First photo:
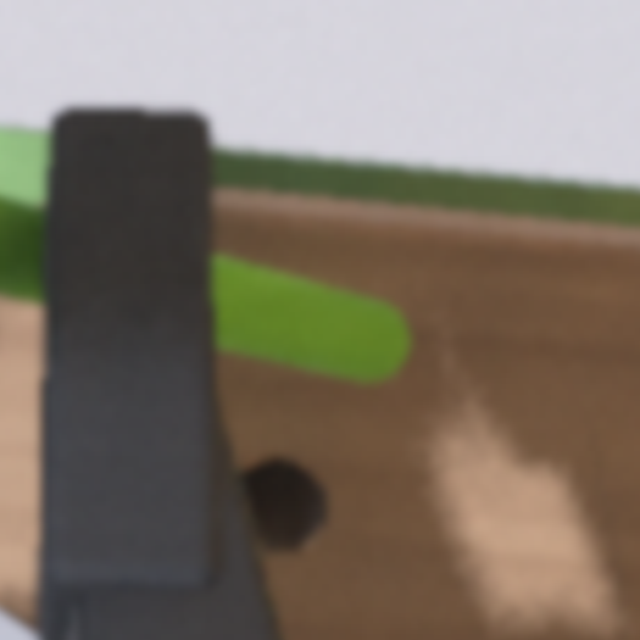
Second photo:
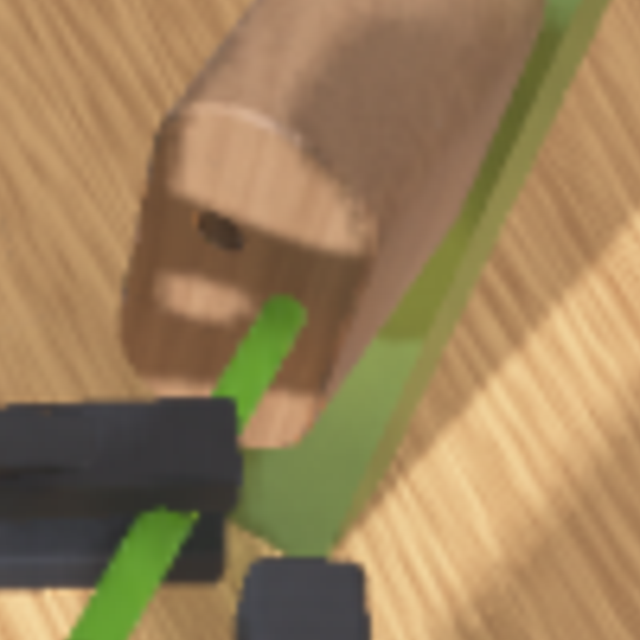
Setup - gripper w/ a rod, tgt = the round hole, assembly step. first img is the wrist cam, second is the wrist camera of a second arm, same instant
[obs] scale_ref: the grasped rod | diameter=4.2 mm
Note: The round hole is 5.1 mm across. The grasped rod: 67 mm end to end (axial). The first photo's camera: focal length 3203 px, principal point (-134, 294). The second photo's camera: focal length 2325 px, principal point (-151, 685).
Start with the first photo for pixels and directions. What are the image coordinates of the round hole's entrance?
(276, 506)
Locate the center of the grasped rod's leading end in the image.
(371, 341)
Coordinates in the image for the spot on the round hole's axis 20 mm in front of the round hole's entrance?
(305, 564)
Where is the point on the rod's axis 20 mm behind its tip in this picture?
(178, 291)
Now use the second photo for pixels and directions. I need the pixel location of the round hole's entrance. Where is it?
(220, 231)
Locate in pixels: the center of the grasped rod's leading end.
(282, 315)
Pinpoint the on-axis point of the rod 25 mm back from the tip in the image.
(220, 425)
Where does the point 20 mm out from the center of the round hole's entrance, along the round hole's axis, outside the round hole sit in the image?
(109, 381)
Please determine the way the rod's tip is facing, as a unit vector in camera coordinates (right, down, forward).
[0.37, -0.51, 0.78]
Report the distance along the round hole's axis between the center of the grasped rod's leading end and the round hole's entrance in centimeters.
0.23 cm
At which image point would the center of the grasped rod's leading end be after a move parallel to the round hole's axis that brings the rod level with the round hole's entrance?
(295, 298)
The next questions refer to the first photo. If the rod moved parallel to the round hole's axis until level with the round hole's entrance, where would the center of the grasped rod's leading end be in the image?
(366, 337)
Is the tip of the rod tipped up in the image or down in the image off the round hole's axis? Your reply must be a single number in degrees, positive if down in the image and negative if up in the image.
10
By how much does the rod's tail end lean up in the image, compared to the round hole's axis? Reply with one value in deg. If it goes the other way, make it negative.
10
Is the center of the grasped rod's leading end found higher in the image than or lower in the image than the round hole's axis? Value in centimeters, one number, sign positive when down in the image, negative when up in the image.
-0.88
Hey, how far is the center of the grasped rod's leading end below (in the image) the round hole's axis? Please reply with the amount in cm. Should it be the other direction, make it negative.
-0.88
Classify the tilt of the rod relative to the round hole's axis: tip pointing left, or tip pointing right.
right
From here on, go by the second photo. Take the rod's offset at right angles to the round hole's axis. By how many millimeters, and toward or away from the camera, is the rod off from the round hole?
2.0 mm away from the camera.
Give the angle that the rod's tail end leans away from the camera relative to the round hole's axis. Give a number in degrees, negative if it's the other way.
-33
